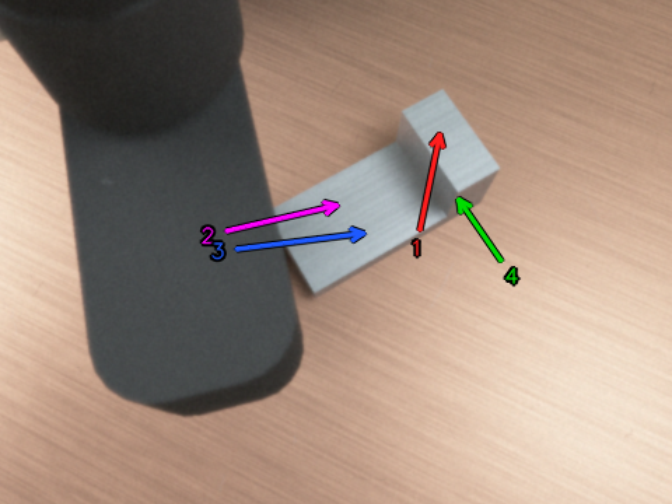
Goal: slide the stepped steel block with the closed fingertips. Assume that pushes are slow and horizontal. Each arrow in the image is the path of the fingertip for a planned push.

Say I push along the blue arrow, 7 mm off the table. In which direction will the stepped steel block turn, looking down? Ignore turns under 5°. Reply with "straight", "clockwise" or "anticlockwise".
anticlockwise

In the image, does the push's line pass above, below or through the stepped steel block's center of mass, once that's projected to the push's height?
Below it

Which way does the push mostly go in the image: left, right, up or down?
right
